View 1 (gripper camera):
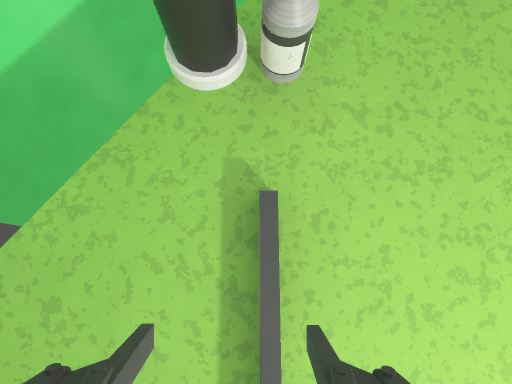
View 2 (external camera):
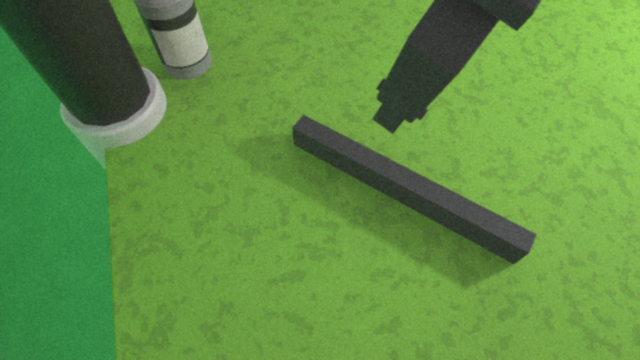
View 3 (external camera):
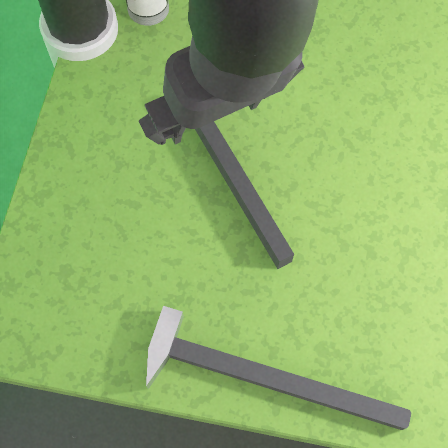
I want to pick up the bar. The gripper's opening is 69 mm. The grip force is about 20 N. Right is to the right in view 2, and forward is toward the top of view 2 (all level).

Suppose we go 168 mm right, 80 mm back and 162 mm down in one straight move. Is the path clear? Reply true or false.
false
